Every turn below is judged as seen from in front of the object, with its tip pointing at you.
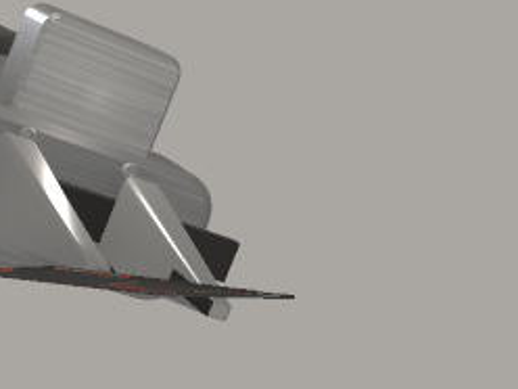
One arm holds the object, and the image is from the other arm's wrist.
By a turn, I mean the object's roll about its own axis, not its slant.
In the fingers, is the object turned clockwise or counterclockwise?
counterclockwise

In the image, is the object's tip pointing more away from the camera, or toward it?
toward
